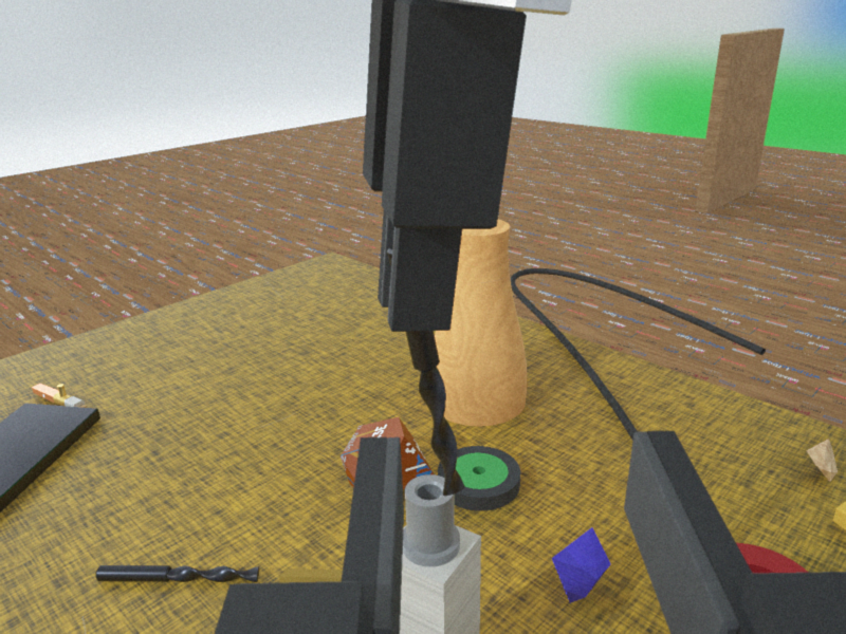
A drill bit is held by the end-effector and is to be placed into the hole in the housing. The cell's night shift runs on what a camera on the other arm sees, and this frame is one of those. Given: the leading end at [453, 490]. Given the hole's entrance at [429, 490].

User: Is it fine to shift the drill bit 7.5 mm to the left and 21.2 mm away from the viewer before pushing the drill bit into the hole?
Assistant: No. Tilt the drill bit's top 9.5° to the right, pivoting on its leading end. Then make that move, and slide it straight in.
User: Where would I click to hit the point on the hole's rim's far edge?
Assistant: [429, 482]
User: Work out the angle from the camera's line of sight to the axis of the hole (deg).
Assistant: 51.0
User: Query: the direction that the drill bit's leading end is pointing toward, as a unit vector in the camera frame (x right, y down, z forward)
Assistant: [0.19, 0.90, 0.40]
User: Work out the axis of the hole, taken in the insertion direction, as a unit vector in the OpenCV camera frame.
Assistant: [0.02, 0.91, 0.42]
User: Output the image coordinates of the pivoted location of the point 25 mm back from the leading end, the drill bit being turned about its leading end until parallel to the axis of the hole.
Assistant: [453, 417]
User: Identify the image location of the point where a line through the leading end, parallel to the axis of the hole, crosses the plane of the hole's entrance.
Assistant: [454, 535]
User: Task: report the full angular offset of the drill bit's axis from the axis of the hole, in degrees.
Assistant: 9.5
